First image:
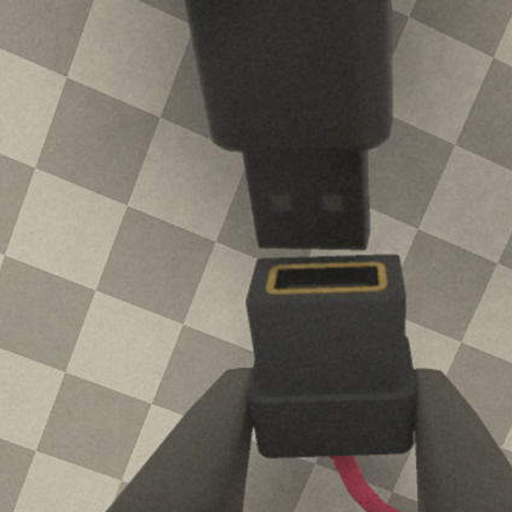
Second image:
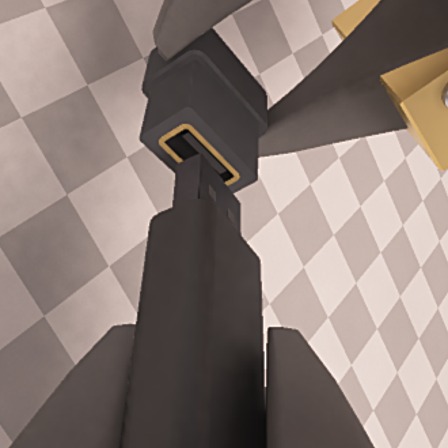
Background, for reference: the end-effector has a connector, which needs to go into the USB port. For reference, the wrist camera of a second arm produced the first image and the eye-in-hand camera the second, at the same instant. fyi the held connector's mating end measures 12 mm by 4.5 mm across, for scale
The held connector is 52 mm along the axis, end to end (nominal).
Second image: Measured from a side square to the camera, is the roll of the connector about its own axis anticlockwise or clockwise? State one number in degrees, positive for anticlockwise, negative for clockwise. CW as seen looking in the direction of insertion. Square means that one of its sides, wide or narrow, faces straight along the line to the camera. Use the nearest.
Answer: 33

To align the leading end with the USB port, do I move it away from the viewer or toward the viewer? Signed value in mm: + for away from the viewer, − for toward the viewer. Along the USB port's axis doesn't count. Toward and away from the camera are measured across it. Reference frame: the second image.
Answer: 0.5

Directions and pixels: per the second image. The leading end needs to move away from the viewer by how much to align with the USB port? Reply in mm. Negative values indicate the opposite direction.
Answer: 0.5

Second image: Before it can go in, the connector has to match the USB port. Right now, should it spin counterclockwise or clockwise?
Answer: counterclockwise

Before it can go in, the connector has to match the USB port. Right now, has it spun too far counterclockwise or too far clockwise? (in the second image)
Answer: clockwise

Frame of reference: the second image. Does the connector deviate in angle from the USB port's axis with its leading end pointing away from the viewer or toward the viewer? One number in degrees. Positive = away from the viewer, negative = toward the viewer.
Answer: 0

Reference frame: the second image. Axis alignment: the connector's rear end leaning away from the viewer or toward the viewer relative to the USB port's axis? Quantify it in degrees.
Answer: 0 degrees

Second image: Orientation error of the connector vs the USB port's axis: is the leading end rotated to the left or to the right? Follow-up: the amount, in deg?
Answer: Left, 2 degrees

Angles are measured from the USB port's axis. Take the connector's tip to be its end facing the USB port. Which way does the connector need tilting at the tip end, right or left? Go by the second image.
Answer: Right

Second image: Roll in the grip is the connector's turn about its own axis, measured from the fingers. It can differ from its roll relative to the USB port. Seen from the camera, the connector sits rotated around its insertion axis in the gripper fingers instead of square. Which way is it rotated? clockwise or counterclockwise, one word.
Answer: counterclockwise

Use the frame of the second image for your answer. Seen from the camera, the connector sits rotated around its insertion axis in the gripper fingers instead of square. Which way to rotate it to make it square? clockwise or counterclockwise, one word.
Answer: clockwise

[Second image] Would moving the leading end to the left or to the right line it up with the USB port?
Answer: Left

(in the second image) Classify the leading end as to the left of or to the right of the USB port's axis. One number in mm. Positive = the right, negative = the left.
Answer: 1.9
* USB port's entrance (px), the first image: (327, 277)
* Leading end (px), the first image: (315, 240)
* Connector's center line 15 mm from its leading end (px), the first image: (301, 103)
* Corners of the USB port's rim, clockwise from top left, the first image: (277, 269), (377, 265), (379, 286), (273, 290)
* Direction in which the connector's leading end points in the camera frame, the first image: [0.04, 0.83, 0.56]
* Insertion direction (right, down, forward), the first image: [0.03, 0.84, 0.54]
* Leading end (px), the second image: (209, 183)
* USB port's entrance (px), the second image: (200, 159)
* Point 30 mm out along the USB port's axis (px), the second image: (182, 315)
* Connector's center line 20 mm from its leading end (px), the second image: (205, 288)
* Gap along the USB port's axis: 6.0 mm
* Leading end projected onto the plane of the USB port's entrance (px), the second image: (212, 158)
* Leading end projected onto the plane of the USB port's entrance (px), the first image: (318, 285)

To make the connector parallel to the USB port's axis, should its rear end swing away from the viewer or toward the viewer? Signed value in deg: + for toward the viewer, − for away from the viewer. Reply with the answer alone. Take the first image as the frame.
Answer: -2

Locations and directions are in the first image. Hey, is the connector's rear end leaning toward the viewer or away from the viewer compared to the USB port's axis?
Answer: Toward

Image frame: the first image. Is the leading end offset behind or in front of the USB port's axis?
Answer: In front

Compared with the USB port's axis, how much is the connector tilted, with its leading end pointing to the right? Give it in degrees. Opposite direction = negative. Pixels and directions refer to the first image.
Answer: 1

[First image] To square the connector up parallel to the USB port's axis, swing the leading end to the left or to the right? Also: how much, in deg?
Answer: Left, 1 degree
